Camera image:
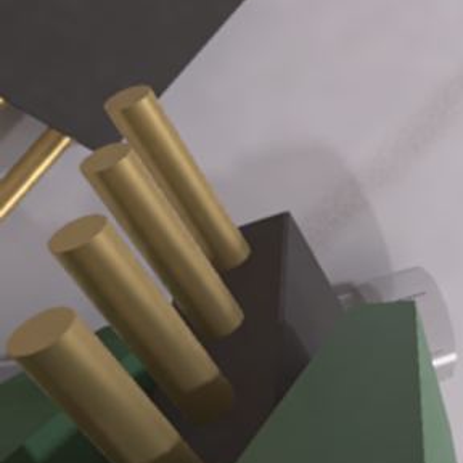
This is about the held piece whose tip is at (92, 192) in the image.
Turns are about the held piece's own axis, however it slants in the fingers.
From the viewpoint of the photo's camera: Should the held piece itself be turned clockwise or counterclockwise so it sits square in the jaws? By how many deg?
14 deg clockwise
